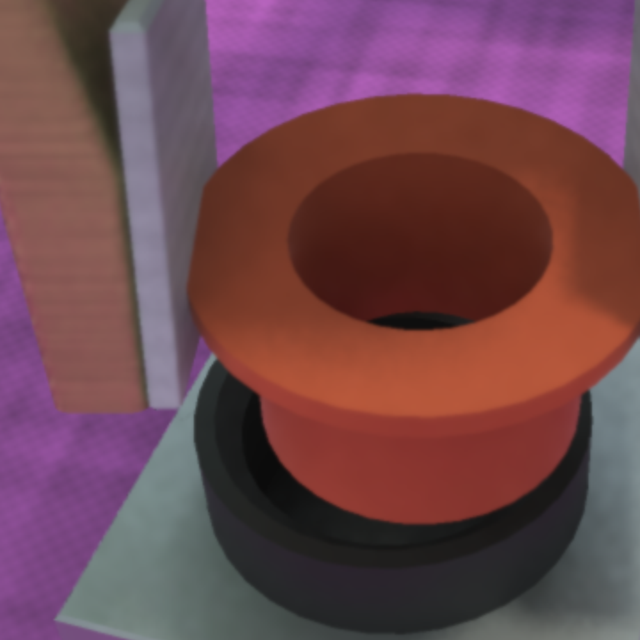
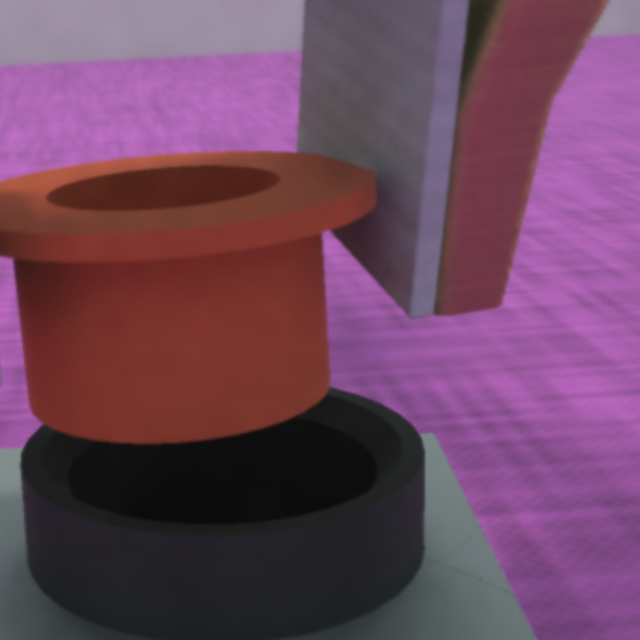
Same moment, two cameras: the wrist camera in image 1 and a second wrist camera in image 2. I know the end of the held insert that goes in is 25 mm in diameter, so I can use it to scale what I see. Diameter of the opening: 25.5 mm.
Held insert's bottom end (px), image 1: (420, 395)
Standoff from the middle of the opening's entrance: 4 mm
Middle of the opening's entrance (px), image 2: (220, 444)
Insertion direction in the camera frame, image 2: [0.04, 0.97, 0.24]
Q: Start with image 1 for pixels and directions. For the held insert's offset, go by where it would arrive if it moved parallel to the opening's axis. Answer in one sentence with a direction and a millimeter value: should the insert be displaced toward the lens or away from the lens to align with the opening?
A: It should be displaced 3 mm away from the lens.
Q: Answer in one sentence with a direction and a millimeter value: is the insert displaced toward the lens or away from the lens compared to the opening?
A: It is displaced 3 mm toward the lens.
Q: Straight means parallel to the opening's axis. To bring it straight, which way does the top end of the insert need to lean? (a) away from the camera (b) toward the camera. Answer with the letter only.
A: a
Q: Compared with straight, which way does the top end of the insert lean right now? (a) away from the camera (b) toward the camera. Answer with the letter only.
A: b
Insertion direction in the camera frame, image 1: [0.03, 0.73, 0.68]
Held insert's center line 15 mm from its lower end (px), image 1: (420, 255)
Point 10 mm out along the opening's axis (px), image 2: (216, 328)
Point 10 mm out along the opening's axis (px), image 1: (386, 318)
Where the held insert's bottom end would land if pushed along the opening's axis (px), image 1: (422, 432)
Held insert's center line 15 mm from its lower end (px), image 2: (164, 209)
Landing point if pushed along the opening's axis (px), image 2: (181, 436)
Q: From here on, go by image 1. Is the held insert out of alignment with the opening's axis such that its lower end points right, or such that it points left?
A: Left
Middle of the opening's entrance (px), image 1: (392, 405)
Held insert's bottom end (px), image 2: (179, 386)
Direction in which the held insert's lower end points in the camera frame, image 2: [0.08, 0.97, 0.22]
